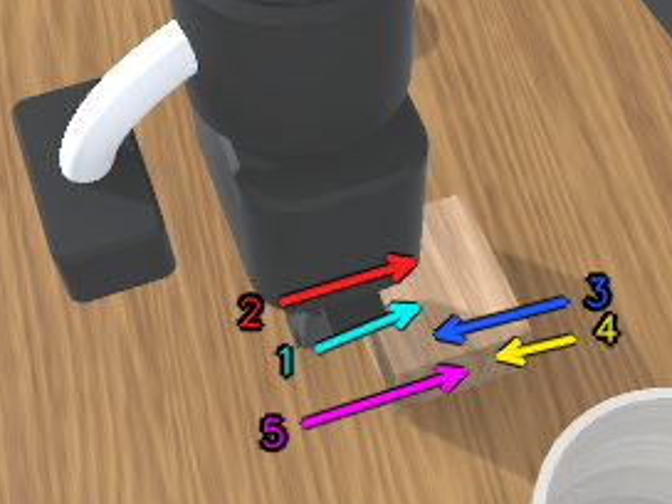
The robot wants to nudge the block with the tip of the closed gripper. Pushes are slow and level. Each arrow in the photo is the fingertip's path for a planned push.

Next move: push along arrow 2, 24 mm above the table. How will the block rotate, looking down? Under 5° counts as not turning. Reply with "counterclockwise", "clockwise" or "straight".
clockwise
